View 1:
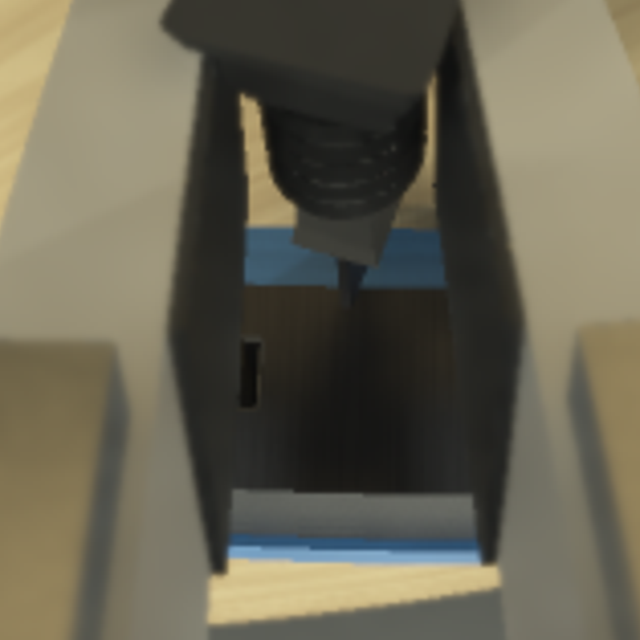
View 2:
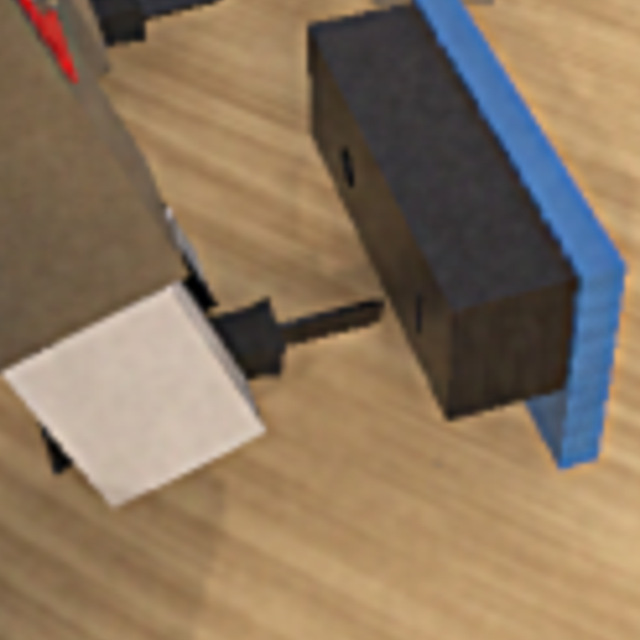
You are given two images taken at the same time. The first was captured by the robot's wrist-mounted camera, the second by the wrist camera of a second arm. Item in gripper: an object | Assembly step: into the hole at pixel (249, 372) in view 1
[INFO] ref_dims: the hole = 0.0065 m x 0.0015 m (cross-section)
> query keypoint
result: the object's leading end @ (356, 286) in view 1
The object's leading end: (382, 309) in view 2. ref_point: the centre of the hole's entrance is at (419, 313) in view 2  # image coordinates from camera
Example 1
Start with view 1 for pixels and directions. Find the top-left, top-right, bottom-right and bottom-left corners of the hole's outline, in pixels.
(243, 339), (260, 340), (255, 406), (237, 405)
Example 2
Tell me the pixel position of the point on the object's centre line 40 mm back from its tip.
(338, 14)
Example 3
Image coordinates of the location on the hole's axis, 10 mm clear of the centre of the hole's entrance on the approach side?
(239, 327)
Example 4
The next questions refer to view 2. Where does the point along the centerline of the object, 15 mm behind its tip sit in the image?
(271, 338)
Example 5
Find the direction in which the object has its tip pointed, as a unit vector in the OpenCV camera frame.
[0.94, -0.20, 0.26]
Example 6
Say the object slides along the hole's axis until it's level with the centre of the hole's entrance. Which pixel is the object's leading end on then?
(393, 307)
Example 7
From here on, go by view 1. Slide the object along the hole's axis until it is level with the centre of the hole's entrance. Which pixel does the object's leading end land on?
(356, 293)
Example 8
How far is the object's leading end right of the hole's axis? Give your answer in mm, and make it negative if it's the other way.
10.6
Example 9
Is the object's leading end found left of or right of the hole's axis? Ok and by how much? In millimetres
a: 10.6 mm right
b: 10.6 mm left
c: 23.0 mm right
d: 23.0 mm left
a
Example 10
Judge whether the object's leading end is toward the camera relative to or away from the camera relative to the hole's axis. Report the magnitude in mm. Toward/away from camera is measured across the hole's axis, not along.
Away, 6.9 mm
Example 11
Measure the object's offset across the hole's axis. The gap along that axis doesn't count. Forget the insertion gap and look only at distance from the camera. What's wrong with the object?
Too far from the camera.
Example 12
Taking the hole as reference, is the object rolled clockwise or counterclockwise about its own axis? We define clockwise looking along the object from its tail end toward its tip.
Clockwise
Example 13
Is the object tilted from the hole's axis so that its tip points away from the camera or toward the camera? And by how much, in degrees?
Away, 1°
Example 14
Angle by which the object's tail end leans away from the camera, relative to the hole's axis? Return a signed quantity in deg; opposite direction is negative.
-1
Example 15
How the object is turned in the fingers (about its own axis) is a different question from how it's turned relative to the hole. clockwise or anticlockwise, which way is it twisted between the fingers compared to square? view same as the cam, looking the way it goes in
clockwise
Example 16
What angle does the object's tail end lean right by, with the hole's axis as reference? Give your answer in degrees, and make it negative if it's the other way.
-1
